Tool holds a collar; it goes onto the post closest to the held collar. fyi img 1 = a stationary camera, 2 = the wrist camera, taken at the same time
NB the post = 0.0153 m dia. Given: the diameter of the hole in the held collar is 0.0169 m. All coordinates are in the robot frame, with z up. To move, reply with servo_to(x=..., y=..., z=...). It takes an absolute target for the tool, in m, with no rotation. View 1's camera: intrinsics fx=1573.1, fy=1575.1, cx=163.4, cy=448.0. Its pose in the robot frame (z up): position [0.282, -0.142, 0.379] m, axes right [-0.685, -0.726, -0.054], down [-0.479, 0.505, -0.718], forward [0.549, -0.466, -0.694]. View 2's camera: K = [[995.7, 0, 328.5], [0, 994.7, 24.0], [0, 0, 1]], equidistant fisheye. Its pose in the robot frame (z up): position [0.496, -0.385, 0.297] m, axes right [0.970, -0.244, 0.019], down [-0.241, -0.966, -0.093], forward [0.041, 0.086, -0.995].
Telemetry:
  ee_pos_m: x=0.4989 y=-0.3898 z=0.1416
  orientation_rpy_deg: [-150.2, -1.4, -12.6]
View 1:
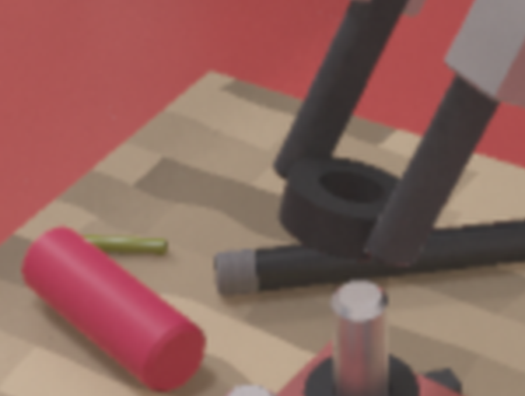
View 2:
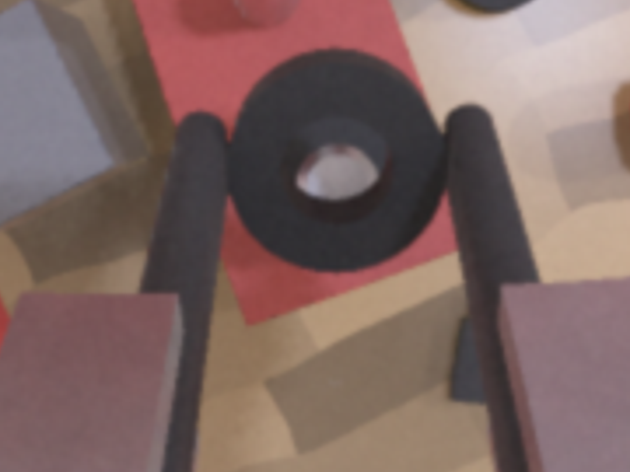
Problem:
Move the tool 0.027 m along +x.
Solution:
servo_to(x=0.5259, y=-0.3898, z=0.1416)
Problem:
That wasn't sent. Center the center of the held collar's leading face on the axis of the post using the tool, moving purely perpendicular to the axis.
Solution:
servo_to(x=0.4980, y=-0.3953, z=0.1420)
